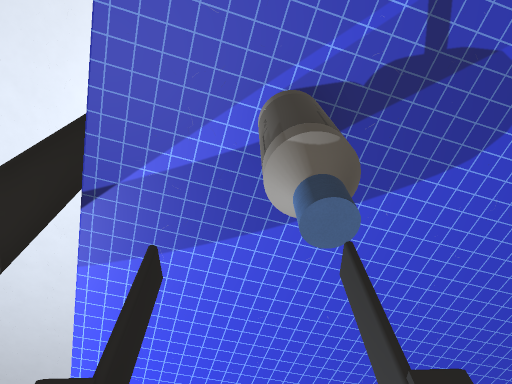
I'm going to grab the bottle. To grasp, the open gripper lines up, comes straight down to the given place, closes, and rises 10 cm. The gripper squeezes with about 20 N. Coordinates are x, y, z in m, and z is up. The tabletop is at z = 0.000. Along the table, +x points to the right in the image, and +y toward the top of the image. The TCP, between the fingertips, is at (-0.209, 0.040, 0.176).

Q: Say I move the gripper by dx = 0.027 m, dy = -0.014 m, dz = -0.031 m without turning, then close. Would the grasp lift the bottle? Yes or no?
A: No

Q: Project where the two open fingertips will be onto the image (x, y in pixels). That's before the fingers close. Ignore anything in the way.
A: (232, 242) and (375, 239)

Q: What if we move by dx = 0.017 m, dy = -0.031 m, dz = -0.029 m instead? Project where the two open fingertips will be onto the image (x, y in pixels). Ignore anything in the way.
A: (214, 271) and (352, 268)

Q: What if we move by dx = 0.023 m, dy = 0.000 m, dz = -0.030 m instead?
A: (223, 220) and (372, 218)

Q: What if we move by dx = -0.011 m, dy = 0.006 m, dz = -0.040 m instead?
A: (155, 199) and (300, 197)
